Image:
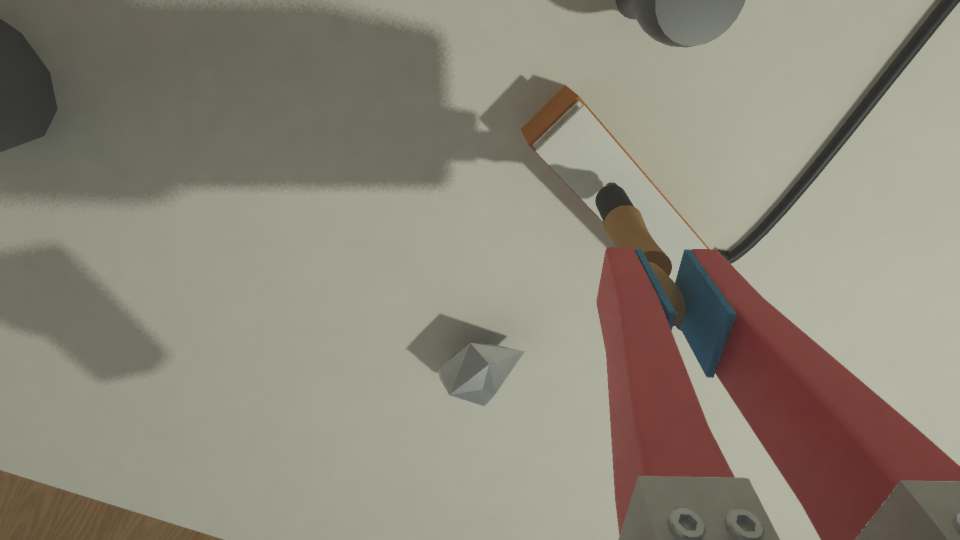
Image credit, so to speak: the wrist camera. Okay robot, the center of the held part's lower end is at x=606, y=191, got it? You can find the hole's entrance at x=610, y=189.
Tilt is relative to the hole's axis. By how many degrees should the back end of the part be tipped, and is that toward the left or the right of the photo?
3°, toward the right.

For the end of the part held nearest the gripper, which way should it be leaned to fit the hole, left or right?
right

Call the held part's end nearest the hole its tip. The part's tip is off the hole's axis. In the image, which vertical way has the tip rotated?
Up

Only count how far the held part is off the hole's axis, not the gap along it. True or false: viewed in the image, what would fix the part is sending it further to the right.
True

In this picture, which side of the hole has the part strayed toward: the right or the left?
It has strayed toward the left.

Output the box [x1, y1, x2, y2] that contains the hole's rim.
[603, 182, 617, 196]

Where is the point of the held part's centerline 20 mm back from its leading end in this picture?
x=617, y=211

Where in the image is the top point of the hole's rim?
x=611, y=182

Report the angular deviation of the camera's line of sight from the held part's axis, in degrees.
26

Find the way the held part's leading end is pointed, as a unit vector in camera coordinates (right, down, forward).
[0.00, -0.54, 0.84]

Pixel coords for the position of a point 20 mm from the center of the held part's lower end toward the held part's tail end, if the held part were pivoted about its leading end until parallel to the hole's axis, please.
x=620, y=209

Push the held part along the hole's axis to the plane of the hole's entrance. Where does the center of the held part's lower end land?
x=603, y=187
